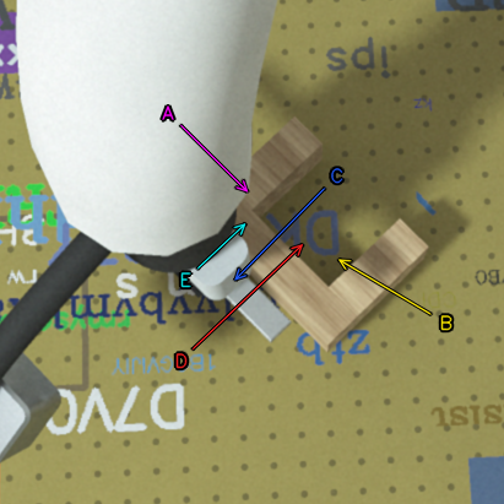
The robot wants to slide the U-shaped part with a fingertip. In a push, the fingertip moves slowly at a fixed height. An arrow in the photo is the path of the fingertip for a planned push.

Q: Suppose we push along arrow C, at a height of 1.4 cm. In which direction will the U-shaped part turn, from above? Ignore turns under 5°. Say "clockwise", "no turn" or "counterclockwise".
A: counterclockwise
